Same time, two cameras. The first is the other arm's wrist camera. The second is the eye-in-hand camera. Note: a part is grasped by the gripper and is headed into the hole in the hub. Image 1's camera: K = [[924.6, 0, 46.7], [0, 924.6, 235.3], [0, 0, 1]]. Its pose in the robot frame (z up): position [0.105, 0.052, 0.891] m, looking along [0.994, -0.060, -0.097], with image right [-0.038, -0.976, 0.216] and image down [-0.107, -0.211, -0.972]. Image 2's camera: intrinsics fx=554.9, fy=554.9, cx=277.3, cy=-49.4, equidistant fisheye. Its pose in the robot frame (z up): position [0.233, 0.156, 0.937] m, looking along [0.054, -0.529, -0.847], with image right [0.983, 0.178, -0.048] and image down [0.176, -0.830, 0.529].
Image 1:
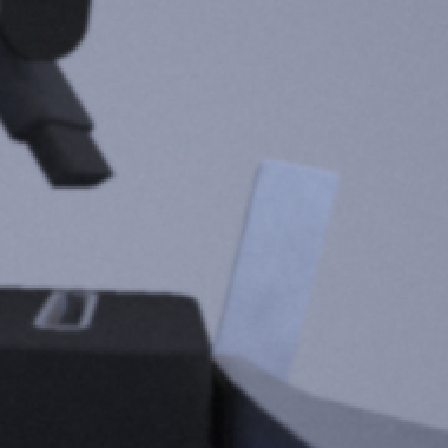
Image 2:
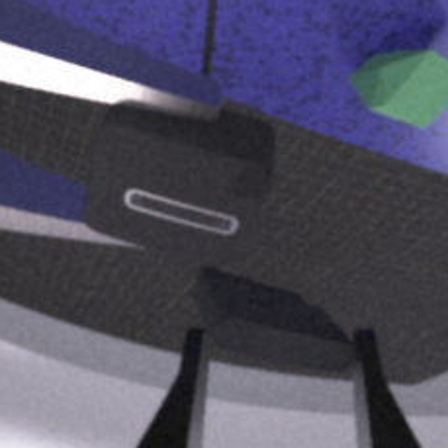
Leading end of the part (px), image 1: (85, 181)
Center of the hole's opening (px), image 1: (68, 308)
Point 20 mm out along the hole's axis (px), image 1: (71, 161)
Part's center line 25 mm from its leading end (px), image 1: (4, 45)
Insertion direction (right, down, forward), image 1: [-0.02, 0.99, 0.11]
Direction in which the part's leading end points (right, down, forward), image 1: [0.51, 0.86, -0.11]
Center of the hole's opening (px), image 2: (181, 212)
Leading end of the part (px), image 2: (249, 288)
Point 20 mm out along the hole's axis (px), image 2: (168, 280)
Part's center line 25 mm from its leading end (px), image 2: (286, 344)
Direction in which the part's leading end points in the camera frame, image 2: [-0.30, 0.14, 0.94]
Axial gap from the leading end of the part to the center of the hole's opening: 17 mm
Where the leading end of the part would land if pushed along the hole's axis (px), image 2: (252, 233)
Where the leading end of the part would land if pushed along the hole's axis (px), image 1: (83, 288)

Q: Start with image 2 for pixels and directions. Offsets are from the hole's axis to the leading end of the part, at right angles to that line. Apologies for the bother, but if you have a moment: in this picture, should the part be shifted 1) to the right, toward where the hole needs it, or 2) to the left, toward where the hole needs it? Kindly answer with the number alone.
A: 2

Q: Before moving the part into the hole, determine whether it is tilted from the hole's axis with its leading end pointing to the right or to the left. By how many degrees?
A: Left, 14°

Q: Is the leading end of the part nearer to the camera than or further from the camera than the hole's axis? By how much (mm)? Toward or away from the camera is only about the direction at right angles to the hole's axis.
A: Further, 4 mm

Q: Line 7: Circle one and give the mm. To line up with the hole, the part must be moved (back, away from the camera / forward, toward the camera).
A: Forward, toward the camera, 4 mm

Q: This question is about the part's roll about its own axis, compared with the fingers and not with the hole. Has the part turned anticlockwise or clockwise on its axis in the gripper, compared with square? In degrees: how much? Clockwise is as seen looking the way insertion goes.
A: Clockwise, 25°

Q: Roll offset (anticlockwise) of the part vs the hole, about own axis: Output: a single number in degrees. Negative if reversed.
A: -11

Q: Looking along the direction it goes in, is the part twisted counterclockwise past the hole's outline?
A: No.

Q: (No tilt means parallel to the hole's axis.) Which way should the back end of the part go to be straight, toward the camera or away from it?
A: Away from the camera, by 31°.

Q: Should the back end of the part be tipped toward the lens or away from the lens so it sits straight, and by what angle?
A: Away from the lens, 31°

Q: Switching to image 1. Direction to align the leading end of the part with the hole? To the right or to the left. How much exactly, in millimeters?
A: Left, 2 mm

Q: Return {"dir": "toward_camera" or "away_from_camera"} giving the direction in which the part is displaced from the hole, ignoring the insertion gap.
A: {"dir": "away_from_camera"}

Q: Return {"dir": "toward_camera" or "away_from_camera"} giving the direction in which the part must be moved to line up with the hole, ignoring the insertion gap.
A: {"dir": "toward_camera"}
